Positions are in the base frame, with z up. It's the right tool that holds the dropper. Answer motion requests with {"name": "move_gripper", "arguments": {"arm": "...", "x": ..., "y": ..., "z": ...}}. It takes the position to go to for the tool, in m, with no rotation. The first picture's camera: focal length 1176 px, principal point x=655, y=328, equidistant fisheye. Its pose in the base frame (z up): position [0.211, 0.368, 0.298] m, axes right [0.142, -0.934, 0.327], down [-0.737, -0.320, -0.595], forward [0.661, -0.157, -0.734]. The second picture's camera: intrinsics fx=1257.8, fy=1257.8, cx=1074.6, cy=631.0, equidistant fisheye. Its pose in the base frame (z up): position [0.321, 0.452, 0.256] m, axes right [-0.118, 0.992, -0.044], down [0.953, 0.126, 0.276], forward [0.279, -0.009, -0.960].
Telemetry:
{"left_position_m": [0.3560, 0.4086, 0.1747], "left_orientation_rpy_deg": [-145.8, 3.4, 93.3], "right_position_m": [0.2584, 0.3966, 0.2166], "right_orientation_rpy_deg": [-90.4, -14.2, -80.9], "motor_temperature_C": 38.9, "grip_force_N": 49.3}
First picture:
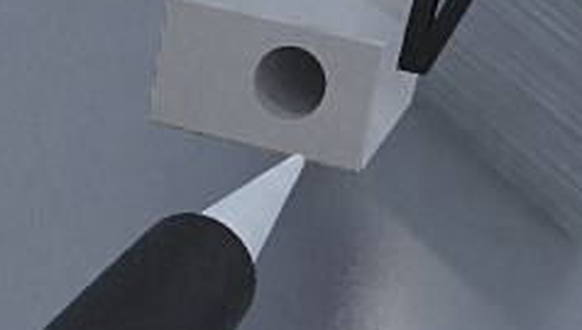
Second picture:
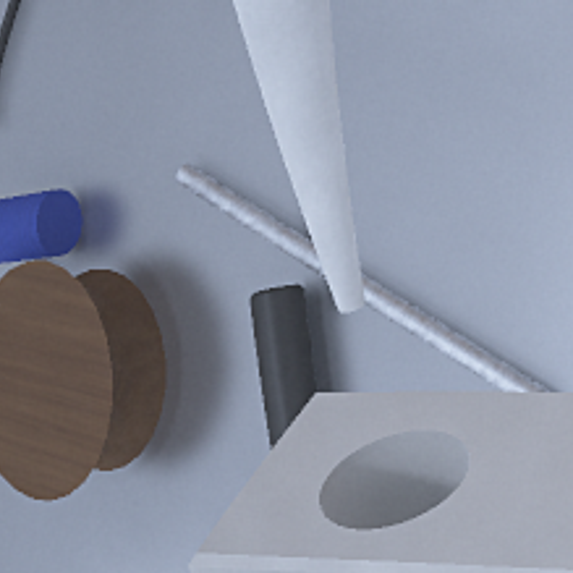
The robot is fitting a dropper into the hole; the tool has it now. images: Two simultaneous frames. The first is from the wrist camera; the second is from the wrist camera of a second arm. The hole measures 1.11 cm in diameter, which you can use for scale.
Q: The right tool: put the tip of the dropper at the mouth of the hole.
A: {"name": "move_gripper", "arguments": {"arm": "right", "x": 0.2697, "y": 0.4027, "z": 0.2198}}
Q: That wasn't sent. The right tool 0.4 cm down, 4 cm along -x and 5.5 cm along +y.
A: {"name": "move_gripper", "arguments": {"arm": "right", "x": 0.2184, "y": 0.4516, "z": 0.2126}}
